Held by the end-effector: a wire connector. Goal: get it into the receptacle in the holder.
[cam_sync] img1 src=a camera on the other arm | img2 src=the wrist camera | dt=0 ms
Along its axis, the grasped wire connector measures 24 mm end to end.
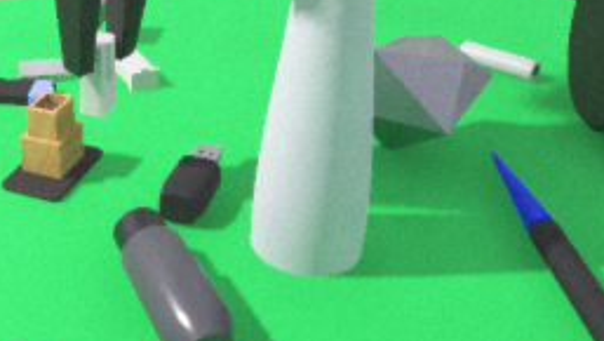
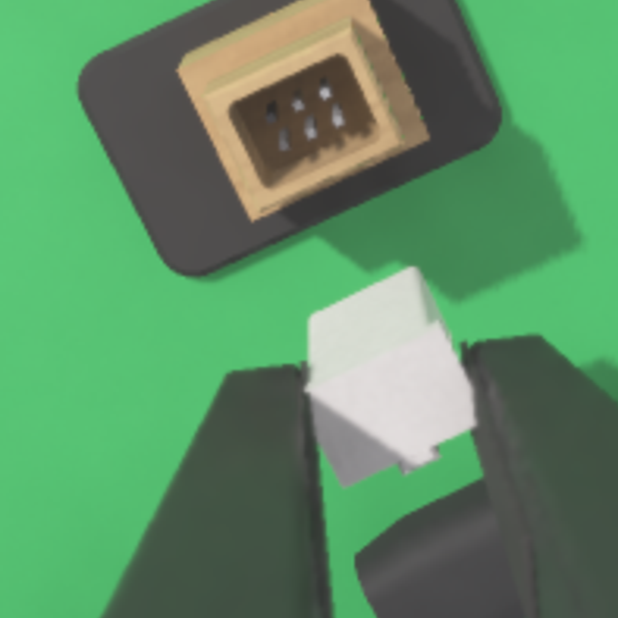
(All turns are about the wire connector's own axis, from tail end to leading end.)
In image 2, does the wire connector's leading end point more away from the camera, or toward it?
Away
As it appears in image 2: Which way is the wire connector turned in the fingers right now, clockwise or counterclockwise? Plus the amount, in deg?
Counterclockwise, 20°
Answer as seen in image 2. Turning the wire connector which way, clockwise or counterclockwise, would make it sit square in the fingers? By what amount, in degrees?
Clockwise, 20°
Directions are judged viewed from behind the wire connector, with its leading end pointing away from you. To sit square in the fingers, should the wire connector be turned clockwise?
Yes
